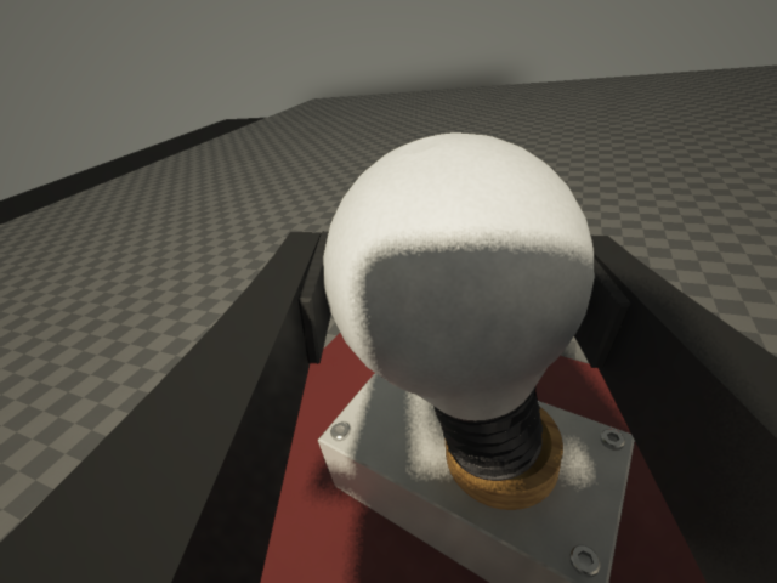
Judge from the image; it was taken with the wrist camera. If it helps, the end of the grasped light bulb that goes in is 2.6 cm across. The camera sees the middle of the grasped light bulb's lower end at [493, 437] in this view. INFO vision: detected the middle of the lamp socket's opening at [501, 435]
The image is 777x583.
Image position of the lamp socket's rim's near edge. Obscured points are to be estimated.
[500, 479]

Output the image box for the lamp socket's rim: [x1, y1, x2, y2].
[454, 398, 551, 480]

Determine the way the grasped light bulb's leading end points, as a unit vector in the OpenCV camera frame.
[0.29, 0.79, 0.54]

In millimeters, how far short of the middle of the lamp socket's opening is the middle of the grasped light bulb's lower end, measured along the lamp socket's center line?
4.8 mm

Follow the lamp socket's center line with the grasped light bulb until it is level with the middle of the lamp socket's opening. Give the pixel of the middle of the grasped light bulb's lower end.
[493, 448]

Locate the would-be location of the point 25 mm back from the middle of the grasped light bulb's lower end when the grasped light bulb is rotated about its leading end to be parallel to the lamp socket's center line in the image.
[496, 374]

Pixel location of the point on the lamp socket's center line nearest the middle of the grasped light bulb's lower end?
[502, 425]

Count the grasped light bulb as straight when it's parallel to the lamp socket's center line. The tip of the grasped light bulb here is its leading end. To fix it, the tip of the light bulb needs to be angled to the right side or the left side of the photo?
It needs to be angled to the left side.

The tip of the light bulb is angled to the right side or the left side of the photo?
It is angled to the right side.

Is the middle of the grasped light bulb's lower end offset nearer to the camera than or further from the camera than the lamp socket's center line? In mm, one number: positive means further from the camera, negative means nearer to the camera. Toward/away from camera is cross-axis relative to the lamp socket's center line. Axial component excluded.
-4.5

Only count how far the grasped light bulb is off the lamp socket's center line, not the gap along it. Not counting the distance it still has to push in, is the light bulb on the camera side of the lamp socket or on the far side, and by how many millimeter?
On the camera side, 4.5 mm.

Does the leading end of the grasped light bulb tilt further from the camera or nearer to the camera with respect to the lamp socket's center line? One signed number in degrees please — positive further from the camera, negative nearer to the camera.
+2

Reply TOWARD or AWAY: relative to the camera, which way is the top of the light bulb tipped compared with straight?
TOWARD

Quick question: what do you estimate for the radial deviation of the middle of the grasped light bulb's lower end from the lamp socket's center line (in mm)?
4.9
